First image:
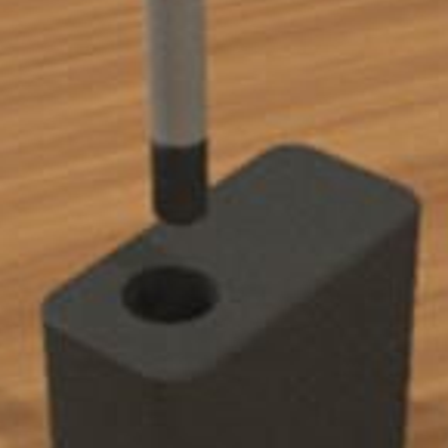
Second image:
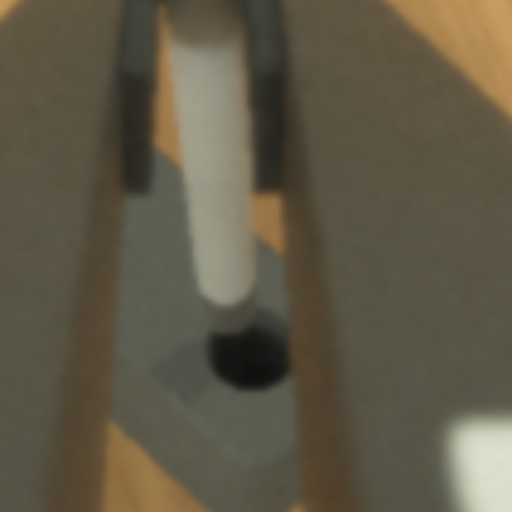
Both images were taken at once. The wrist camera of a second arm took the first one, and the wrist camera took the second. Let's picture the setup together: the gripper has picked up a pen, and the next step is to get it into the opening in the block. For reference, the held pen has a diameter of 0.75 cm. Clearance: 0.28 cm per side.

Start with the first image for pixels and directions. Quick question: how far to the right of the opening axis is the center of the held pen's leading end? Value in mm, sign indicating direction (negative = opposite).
1.7

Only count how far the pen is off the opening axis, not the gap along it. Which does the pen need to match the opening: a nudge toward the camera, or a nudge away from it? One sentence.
It needs a nudge toward the camera.

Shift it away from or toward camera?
Toward

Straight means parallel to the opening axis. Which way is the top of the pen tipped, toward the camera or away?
away

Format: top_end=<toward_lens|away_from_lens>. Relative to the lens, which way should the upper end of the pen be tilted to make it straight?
top_end=toward_lens
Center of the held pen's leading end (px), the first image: (181, 215)
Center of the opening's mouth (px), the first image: (169, 294)
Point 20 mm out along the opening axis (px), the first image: (166, 166)
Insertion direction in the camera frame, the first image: [0.04, 0.79, 0.61]
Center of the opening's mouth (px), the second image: (252, 349)
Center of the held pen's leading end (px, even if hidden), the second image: (229, 311)
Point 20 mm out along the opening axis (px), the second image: (256, 297)
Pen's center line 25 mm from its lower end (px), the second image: (222, 238)
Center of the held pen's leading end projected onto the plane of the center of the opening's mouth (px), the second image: (228, 336)
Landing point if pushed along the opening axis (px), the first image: (182, 278)

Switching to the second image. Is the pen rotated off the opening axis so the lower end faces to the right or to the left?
Right

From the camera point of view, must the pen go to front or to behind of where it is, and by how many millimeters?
To front, 1.7 mm

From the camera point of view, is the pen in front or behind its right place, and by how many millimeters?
Behind, 1.7 mm
